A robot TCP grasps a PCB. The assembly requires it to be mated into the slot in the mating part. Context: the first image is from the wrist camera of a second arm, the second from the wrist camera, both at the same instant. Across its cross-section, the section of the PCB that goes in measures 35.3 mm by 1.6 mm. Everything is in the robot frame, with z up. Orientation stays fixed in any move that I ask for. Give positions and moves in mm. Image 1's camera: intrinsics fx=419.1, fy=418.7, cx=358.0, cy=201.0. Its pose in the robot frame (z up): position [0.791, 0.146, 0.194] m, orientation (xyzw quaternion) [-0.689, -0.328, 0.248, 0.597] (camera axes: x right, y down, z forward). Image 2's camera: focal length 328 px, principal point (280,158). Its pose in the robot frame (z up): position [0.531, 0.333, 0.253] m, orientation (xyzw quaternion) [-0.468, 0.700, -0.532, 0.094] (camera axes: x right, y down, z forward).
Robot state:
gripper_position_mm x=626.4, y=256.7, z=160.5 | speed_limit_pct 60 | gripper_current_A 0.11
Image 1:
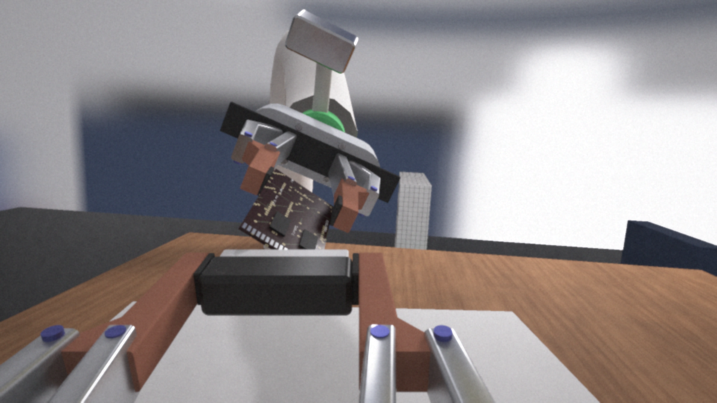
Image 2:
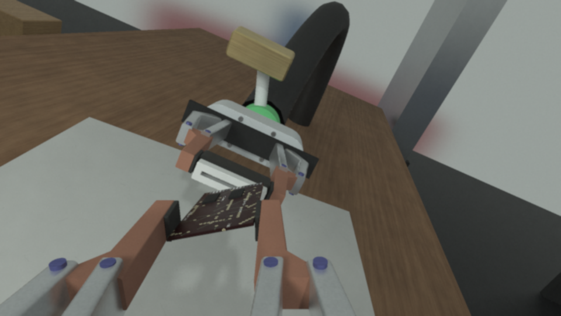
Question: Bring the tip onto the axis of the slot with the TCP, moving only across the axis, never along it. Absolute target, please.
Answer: x=628.7, y=259.7, z=159.0

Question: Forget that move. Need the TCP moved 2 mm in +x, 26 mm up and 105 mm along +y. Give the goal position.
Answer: x=628.4, y=361.7, z=186.5
